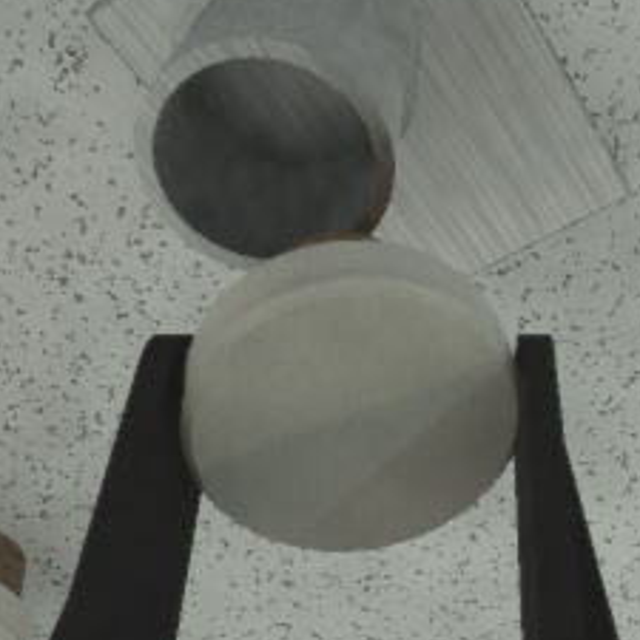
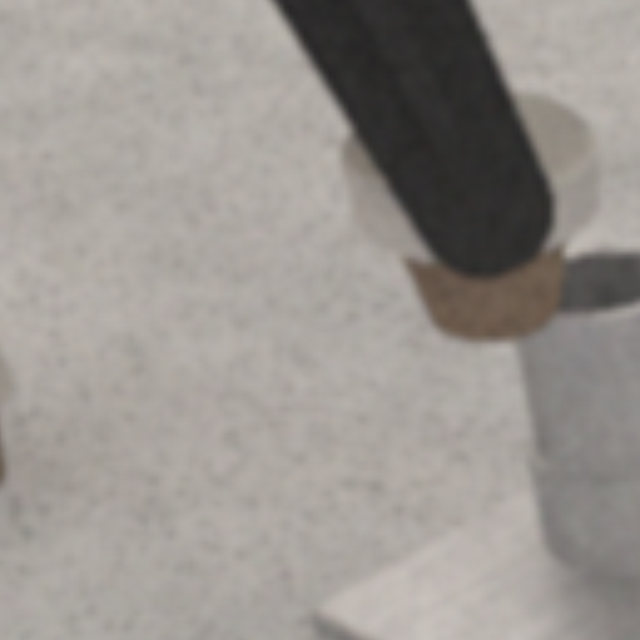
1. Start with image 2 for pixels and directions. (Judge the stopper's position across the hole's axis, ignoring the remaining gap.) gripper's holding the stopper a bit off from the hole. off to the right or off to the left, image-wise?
to the left

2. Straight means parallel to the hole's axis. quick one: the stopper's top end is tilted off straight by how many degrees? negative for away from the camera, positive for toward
+9°

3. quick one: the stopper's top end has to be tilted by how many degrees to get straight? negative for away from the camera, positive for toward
-9°

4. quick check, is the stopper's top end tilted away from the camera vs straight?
no

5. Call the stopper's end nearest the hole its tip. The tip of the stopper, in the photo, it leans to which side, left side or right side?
left

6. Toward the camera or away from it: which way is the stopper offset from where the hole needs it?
Toward
